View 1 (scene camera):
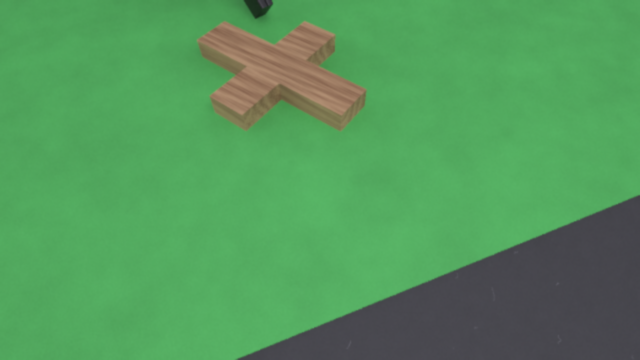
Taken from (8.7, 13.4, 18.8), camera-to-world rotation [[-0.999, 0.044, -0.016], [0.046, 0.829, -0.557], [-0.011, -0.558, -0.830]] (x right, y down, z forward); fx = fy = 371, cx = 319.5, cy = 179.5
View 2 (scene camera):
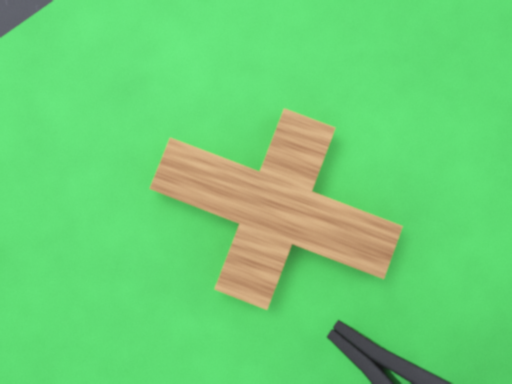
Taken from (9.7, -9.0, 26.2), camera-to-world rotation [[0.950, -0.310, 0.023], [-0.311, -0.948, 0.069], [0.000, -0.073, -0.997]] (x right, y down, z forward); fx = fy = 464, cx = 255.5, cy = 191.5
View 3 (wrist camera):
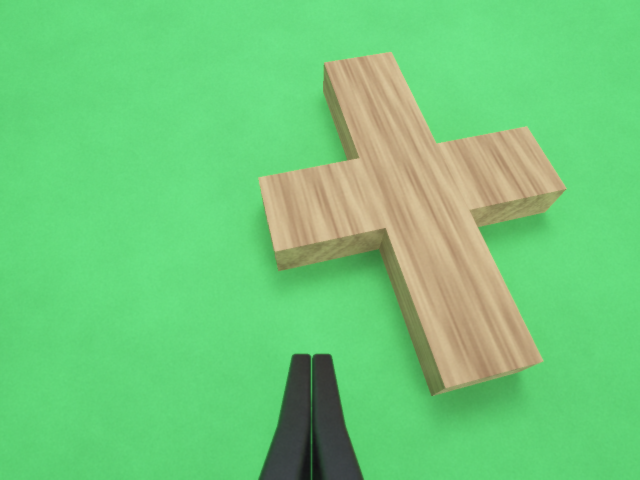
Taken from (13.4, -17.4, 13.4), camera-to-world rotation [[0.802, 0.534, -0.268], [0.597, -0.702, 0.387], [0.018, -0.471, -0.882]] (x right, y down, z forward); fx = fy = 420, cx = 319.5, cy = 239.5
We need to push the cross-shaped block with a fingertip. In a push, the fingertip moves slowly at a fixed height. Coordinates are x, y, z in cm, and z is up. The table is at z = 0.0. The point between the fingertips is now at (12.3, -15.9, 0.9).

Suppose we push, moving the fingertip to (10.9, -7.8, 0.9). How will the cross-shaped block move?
It slides along with almost no turn.
